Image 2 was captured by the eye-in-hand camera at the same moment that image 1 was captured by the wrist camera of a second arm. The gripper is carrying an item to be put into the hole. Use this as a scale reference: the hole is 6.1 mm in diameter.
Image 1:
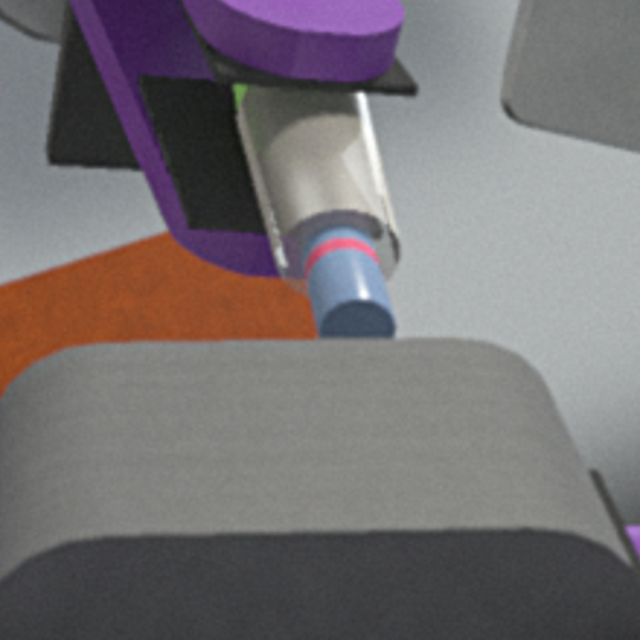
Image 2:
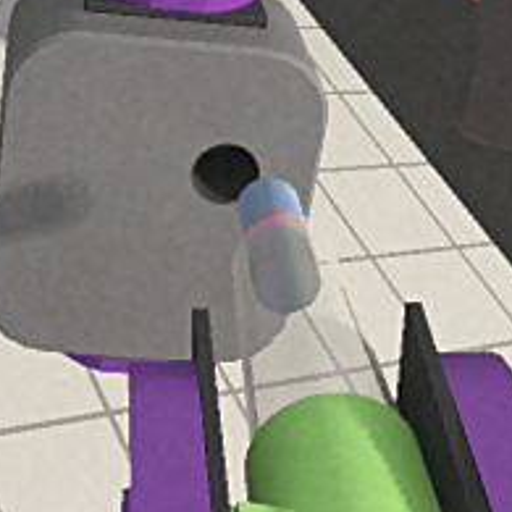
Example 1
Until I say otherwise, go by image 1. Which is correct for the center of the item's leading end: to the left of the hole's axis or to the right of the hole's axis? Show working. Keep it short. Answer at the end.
Leading end at (357, 330), hole at (341, 450)
Gap along the axis ≈ 9.1 mm
Pushed straight in, it lands at (384, 420)
Its miss has a component of 50.2 px to the right
Scale that way ≈ 16.24 px/mm
Offset = 50.2 / 16.24 = 3.1 mm
=> right
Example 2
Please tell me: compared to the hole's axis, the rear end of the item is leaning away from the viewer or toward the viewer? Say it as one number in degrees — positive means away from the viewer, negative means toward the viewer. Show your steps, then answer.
Leading end at (357, 330)
30 mm back along its center line: (306, 130)
If it were straight, that would be at (293, 120)
The difference has a component of 13.2 px away from the viewer
At about 10.12 px/mm, that's 13.2 / 10.12 = 1.3 mm
Its rear end leans asin(1.3 / 30) = 2° that way, so its leading end points toward the viewer
=> 2
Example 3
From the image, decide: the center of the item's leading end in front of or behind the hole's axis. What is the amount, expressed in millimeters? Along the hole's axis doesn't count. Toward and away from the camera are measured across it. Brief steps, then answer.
Image 1: leading end at (357, 330), hole at (341, 450)
Image 2: leading end at (267, 204), hole at (225, 174)
Let g be the gap along the axis, d the offset away from image 1's camera, and s the offset to the right in image 1
s ≈ 3.1 mm
In image 1 it looks 7.2 mm out along the axis: 0.67 g - 0.74 d + 0.02 s = 7.2
In image 2 it looks 3.0 mm across the axis (right is positive): -0.81 d + 0.59 s = 3.0
Solving: g = 9.1 mm, d = -1.4 mm
=> in front, 1.4 mm
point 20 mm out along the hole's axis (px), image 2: (254, 302)
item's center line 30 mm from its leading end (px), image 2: (323, 432)
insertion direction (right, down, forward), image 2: [-0.05, -0.34, 0.94]
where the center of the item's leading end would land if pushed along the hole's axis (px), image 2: (253, 152)
